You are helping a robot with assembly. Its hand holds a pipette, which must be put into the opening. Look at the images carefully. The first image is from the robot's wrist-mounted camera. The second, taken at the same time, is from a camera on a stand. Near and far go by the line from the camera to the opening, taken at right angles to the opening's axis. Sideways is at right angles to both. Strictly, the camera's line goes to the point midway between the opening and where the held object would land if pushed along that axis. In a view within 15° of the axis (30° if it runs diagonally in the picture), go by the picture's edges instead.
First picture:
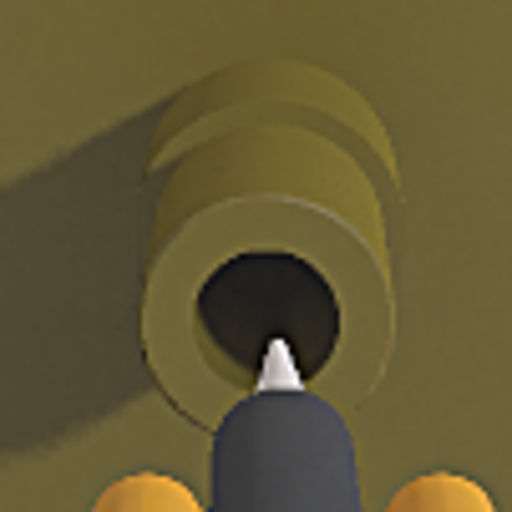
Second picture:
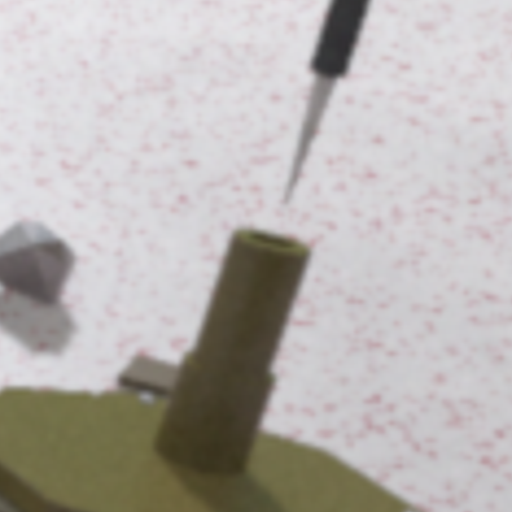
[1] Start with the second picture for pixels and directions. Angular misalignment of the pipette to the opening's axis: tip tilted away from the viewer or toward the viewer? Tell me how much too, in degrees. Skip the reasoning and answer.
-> 0.8 deg toward
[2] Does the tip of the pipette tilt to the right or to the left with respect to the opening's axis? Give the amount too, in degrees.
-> 1.0 deg right
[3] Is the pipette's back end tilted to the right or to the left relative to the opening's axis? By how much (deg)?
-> 1.0 deg left
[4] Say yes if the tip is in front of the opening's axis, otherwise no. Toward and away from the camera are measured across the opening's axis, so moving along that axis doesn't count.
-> no
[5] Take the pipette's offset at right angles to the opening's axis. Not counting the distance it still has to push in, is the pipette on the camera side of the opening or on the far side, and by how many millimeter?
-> On the far side, 0.9 mm.
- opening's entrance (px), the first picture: [266, 322]
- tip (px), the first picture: [277, 347]
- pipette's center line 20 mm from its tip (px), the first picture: [280, 408]
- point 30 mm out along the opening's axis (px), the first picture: [263, 418]
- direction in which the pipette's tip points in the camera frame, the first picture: [-0.01, -0.18, 0.98]
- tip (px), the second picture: [284, 205]
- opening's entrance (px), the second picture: [272, 240]
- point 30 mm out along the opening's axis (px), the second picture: [312, 123]
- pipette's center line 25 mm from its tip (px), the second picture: [316, 106]
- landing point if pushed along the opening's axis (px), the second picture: [273, 239]
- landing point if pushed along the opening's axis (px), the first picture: [278, 321]
